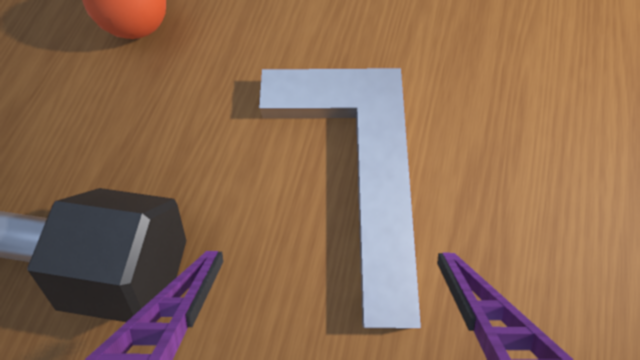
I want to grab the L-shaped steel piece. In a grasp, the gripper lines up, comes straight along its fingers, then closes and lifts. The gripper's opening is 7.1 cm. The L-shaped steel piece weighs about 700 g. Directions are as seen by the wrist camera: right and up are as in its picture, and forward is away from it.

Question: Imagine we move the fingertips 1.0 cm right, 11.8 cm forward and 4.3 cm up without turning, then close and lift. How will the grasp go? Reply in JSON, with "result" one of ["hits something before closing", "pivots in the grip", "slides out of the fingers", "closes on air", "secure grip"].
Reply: {"result": "hits something before closing"}
